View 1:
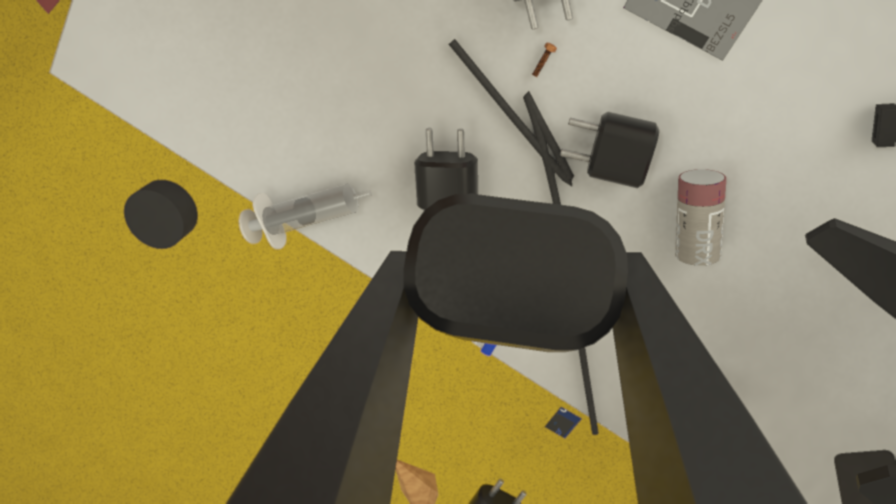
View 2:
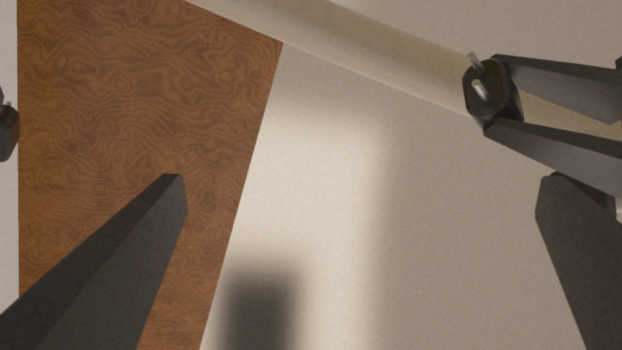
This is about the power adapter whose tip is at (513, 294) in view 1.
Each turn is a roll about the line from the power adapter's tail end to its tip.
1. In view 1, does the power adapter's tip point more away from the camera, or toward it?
Away

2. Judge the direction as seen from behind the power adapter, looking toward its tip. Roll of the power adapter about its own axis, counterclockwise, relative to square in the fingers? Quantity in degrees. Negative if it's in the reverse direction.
-7

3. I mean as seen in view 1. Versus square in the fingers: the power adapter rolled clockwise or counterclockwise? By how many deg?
7° clockwise

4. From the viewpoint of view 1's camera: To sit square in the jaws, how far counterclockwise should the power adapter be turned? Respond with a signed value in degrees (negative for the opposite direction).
7

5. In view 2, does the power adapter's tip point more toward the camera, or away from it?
Toward
